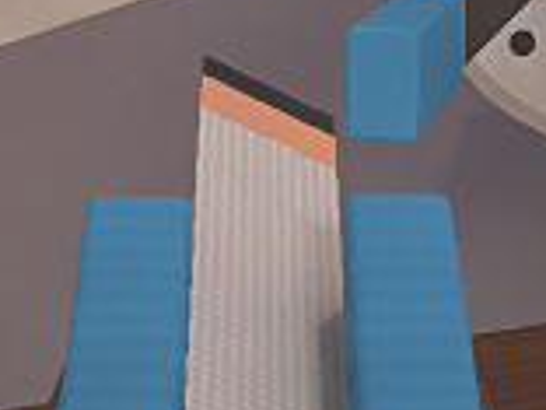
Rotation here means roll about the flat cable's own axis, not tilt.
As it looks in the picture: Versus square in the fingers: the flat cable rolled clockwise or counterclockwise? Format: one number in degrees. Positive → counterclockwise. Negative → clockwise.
-30
